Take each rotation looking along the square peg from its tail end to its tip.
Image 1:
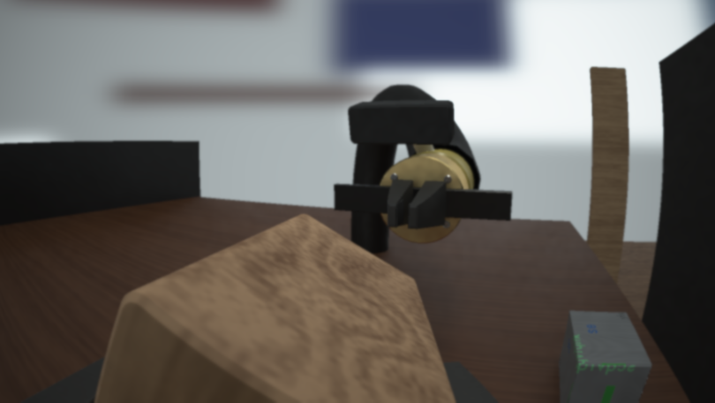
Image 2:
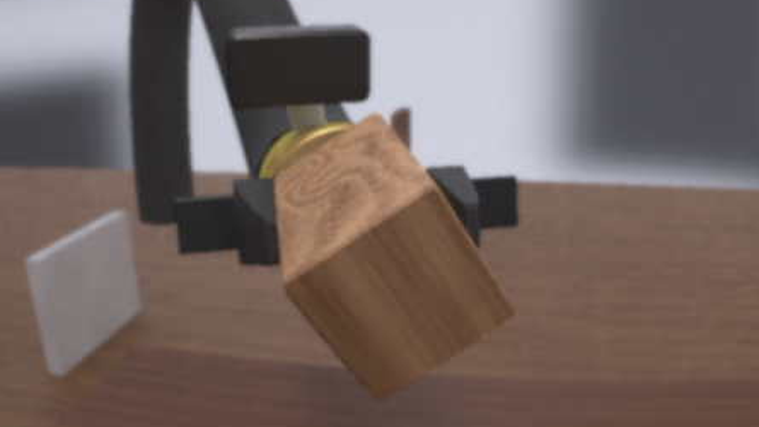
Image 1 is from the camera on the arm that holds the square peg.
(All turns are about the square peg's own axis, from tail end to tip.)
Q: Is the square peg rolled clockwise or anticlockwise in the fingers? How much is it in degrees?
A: 31° clockwise
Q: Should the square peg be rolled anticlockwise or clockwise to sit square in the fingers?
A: Anticlockwise
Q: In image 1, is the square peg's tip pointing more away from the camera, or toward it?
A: Away
